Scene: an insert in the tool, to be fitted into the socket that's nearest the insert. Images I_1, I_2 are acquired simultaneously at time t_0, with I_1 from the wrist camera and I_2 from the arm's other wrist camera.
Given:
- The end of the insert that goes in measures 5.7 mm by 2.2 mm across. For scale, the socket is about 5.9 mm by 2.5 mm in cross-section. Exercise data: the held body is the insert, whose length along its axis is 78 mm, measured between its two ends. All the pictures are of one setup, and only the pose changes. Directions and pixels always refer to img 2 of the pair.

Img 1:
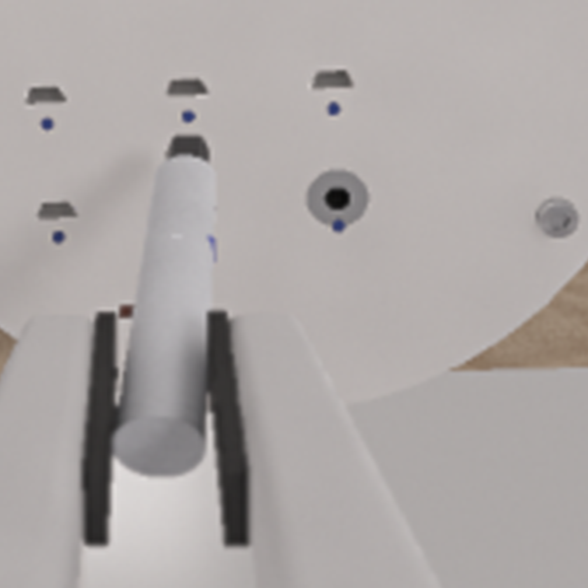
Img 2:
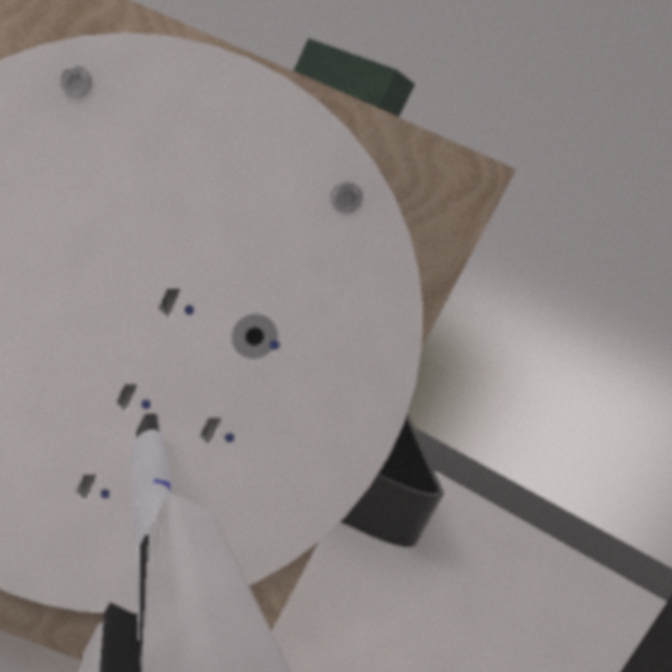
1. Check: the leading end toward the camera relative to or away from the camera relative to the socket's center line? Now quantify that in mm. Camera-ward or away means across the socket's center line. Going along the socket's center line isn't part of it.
Away, 1.2 mm

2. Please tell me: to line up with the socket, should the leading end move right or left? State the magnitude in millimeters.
Left, 2.8 mm
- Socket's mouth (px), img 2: [126, 396]

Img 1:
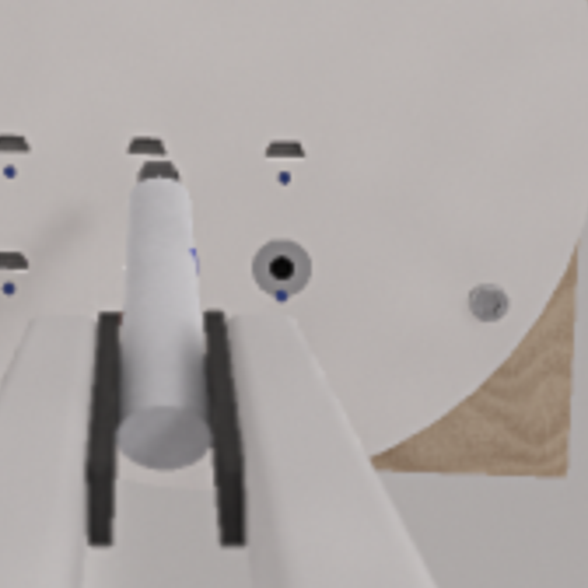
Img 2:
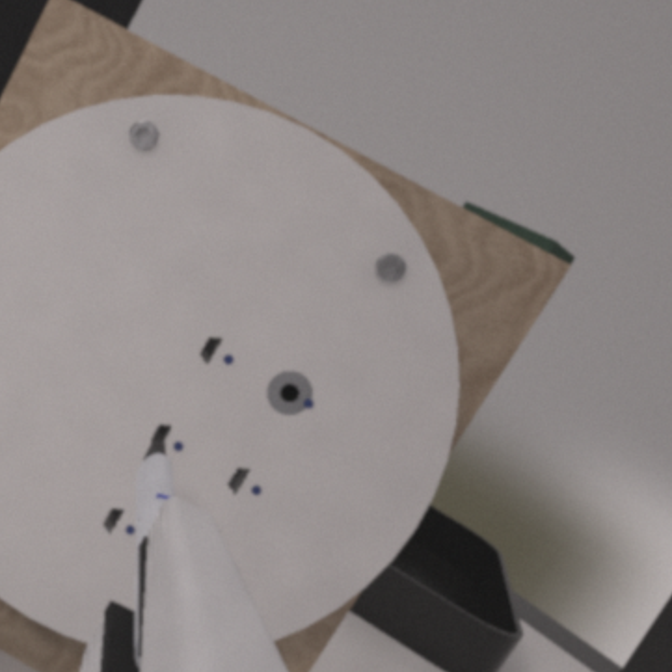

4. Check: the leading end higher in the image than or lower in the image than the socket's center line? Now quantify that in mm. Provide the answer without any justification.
Higher, 1.6 mm

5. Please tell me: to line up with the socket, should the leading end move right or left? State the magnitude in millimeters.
Left, 0.3 mm
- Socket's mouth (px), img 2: [160, 436]

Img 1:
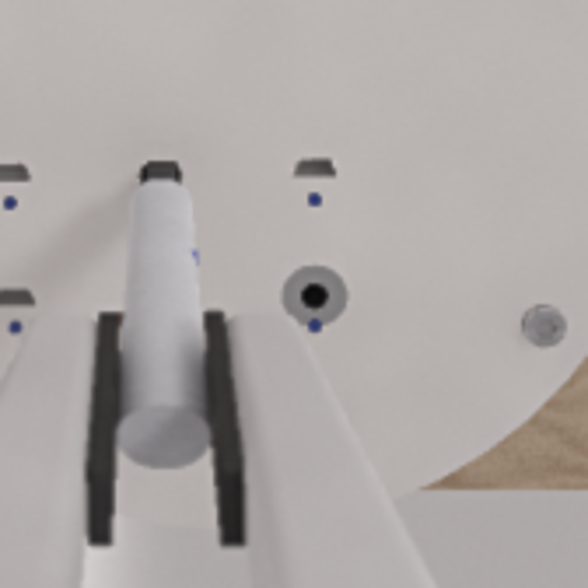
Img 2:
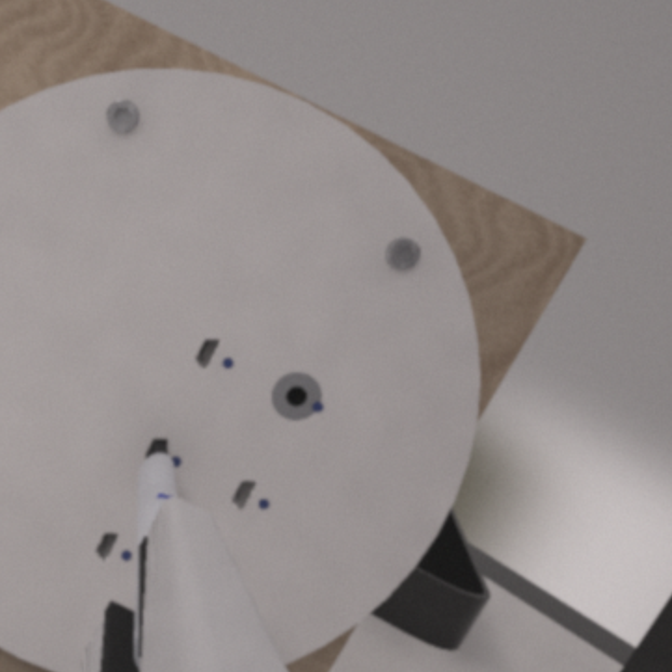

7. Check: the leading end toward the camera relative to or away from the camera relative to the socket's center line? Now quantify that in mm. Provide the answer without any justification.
0.0 mm

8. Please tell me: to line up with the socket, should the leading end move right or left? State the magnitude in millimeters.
0.0 mm
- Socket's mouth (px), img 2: [155, 451]

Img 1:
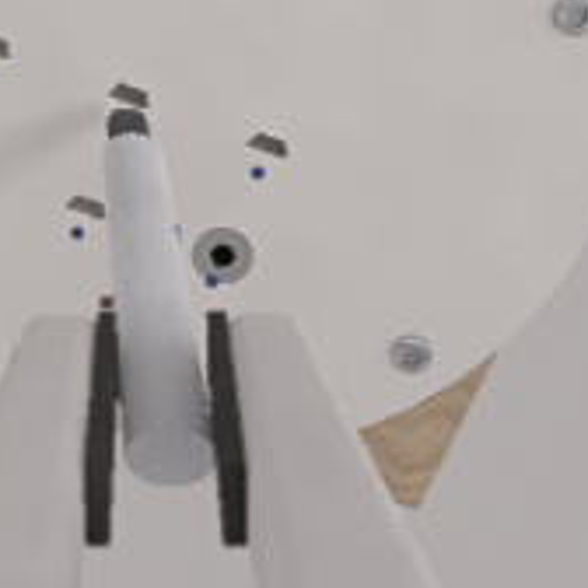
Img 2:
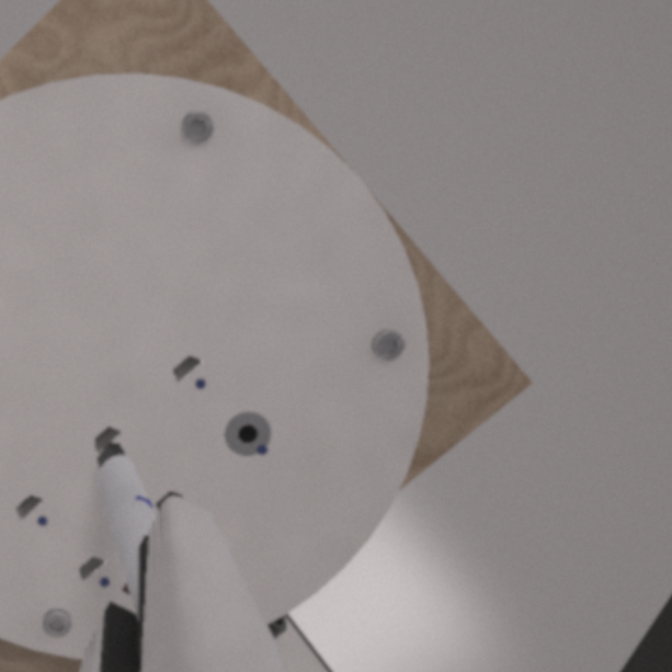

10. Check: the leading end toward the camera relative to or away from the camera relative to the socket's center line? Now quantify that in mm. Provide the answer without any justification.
Toward, 0.1 mm

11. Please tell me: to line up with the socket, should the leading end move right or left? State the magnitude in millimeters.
Left, 0.1 mm
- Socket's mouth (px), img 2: [105, 438]

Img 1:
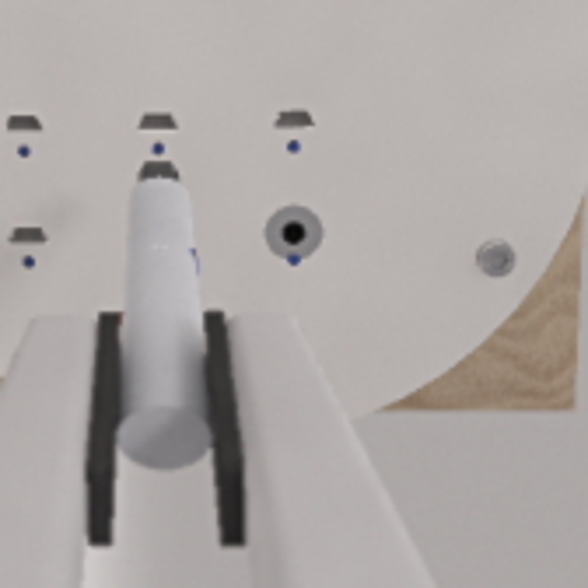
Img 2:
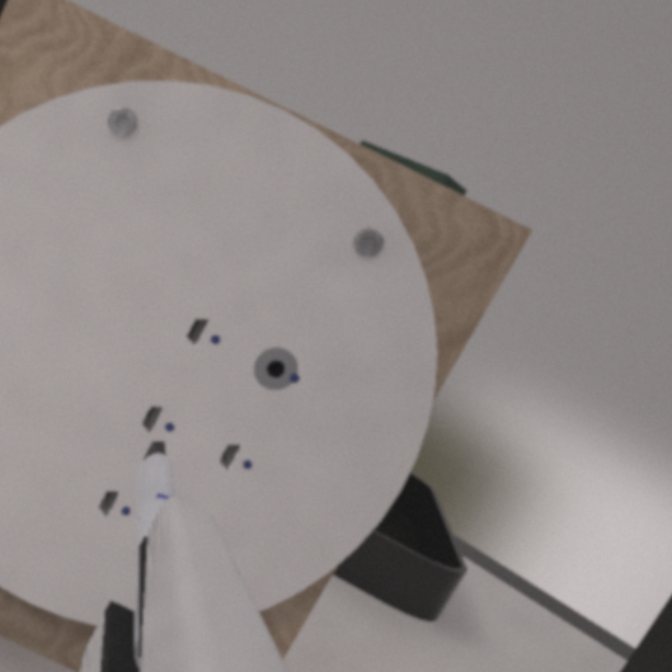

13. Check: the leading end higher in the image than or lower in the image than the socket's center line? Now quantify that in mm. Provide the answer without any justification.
0.0 mm

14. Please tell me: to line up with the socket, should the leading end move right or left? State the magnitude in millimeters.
0.0 mm
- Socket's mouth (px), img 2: [151, 418]
